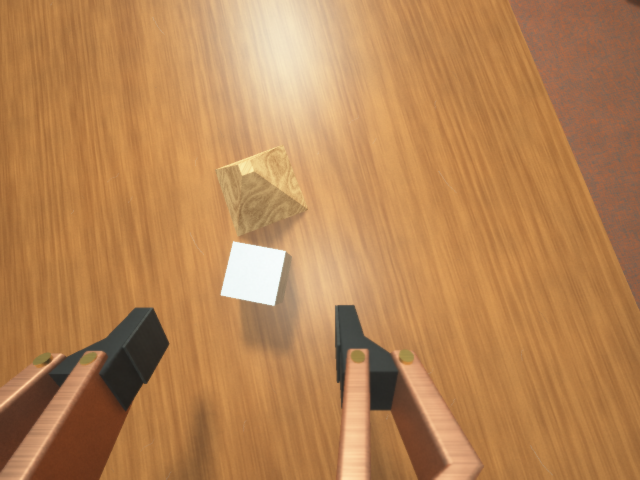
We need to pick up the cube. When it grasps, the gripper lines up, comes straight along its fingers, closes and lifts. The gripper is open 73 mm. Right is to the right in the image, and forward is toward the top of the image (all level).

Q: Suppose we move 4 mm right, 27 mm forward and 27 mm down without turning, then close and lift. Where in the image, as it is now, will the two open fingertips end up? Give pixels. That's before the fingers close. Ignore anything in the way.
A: (203, 265) and (341, 263)

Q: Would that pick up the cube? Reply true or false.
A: true
